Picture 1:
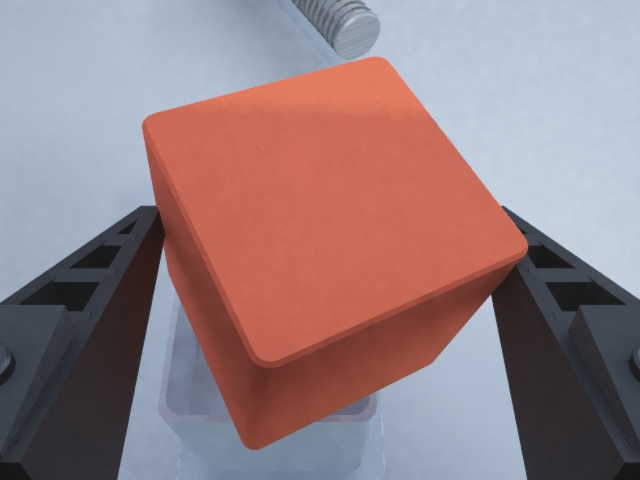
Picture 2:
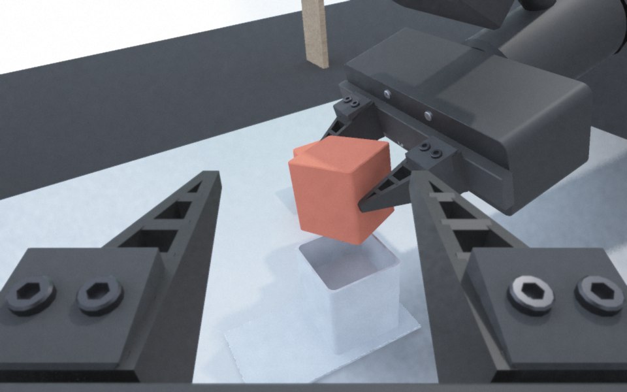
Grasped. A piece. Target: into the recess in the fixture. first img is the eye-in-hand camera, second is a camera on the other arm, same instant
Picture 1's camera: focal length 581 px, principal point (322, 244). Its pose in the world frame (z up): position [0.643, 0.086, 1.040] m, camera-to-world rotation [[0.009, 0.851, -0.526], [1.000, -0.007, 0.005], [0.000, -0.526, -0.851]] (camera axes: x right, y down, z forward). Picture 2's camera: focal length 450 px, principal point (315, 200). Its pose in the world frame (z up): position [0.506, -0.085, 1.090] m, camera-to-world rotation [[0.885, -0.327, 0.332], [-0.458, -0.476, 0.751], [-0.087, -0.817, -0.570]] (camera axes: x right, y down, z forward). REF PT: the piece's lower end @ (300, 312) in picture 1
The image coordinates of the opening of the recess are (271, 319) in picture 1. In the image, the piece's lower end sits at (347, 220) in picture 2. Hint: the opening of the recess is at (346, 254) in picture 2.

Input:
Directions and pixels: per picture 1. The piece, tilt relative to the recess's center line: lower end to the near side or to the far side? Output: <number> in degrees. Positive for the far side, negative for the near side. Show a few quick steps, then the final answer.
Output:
Lower end at (300, 312)
30 mm back along its center line: (323, 222)
If it were straight, that would be at (293, 221)
The difference has a component of 4.0 px to the near side
At about 5.94 px/mm, that's 4.0 / 5.94 = 0.7 mm
Its top leans asin(0.7 / 30) = 1° that way, so its lower end points to the far side
=> 1
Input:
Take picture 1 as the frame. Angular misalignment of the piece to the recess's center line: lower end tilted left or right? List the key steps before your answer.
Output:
Lower end at (300, 312)
30 mm back along its center line: (323, 222)
If it were straight, that would be at (293, 221)
The difference has a component of 28.9 px right
At about 7.12 px/mm, that's 28.9 / 7.12 = 4.1 mm
Its top leans asin(4.1 / 30) = 8° that way, so its lower end points left
=> Left
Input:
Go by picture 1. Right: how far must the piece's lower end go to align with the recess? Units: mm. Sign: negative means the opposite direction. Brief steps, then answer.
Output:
Lower end at (300, 312), recess at (271, 319)
Gap along the axis ≈ 16.4 mm
Pushed straight in, it lands at (302, 345)
Its miss has a component of 27.5 px right
Scale that way ≈ 4.76 px/mm
Offset = 27.5 / 4.76 = 5.8 mm
=> -5.8
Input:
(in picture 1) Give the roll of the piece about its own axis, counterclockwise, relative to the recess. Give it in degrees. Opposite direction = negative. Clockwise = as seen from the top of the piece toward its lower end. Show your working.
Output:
Across its lower end, its midline runs from (205, 352) to (384, 277)
Matched to the recess, that would run from (198, 306) to (398, 318)
So it's rolled about 28° counterclockwise
=> 28
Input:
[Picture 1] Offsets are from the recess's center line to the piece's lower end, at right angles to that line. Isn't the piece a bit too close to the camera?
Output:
Yes
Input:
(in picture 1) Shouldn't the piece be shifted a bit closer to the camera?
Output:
No
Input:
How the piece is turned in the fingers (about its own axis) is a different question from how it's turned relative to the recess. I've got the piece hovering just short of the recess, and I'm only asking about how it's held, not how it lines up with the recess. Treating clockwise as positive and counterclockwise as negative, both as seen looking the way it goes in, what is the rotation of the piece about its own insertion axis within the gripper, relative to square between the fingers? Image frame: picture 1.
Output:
-28°
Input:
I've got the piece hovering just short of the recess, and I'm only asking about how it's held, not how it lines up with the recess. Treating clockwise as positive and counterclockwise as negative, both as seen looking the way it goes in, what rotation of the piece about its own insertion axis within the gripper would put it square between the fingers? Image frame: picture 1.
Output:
28°
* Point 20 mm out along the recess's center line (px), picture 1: (263, 274)
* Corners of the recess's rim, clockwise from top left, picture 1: (188, 239), (363, 239), (370, 415), (163, 415)
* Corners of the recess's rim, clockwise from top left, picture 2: (296, 246), (358, 222), (399, 262), (331, 292)
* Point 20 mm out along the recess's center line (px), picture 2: (344, 225)
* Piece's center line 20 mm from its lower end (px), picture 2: (343, 186)
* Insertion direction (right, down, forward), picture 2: [0.09, 0.82, 0.57]
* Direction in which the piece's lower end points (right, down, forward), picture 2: [0.15, 0.88, 0.46]
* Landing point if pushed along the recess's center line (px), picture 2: (349, 243)
